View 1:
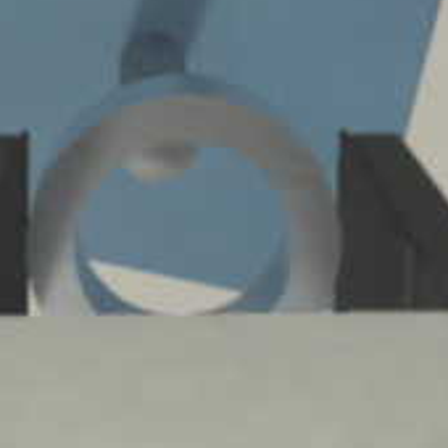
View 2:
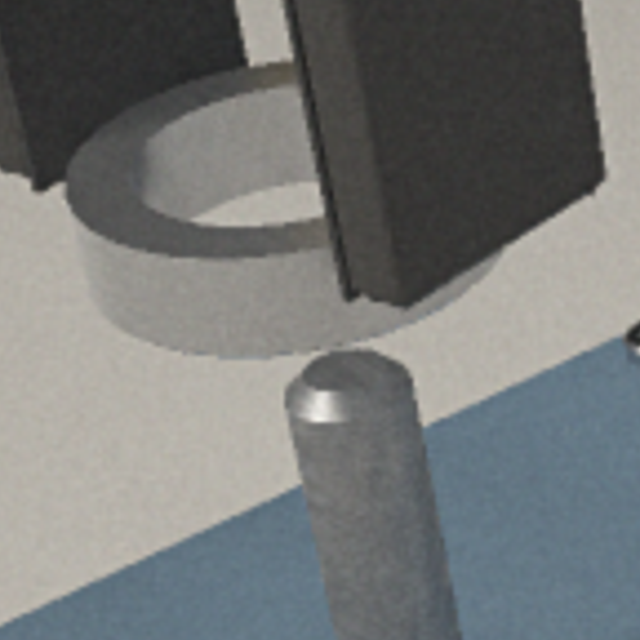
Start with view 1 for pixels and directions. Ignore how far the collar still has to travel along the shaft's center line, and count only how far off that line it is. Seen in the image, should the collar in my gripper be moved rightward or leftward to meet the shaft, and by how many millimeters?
Leftward, 1.6 mm
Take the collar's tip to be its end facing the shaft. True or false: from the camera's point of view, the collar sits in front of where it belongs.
False
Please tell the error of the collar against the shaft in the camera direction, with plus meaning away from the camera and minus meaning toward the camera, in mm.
+3.2 mm
